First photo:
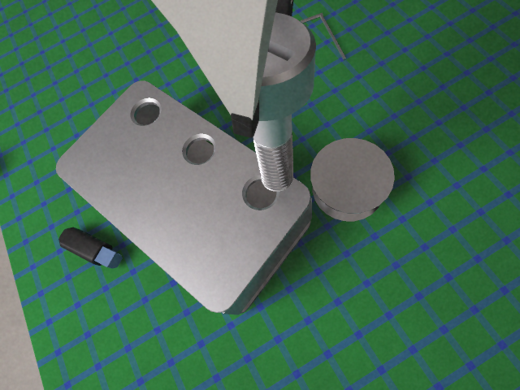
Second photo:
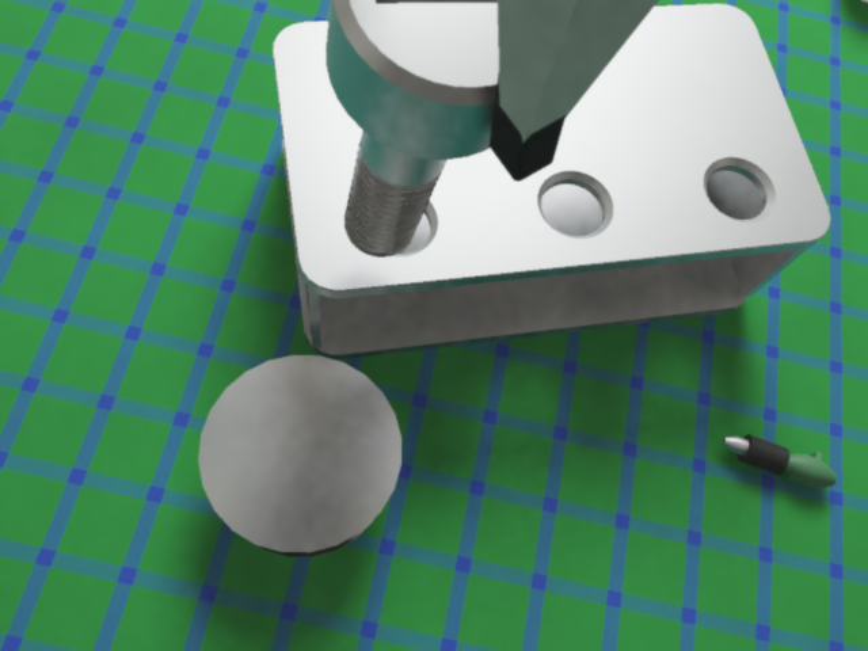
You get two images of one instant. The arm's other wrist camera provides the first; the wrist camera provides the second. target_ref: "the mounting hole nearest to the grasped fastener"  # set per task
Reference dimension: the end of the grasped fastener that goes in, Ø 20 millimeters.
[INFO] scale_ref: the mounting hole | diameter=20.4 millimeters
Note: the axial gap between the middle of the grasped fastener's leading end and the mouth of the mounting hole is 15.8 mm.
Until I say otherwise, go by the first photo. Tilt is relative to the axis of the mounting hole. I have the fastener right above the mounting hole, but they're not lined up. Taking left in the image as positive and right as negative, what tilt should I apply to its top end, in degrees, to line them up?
4.1°
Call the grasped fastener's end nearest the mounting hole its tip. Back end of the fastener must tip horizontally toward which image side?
Left
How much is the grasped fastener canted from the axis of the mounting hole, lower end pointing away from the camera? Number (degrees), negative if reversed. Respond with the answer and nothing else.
-6.7
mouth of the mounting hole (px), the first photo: (260, 192)
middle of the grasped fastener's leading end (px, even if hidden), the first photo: (277, 177)
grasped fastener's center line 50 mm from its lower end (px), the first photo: (271, 124)
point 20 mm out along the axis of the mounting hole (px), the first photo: (256, 180)
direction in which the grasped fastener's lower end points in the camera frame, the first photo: [0.10, 0.46, 0.88]
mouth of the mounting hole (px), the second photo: (397, 220)
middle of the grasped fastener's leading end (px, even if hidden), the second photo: (379, 224)
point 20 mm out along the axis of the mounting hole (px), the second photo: (403, 183)
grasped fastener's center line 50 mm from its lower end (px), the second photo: (409, 133)
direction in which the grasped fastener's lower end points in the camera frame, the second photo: [-0.19, 0.26, 0.95]
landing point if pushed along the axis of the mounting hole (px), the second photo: (376, 252)
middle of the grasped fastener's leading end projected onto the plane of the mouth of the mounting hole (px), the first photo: (279, 187)
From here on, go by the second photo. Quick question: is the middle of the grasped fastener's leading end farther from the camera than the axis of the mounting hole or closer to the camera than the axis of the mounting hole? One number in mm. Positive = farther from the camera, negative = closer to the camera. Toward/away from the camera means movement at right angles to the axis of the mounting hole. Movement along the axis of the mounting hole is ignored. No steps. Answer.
-11
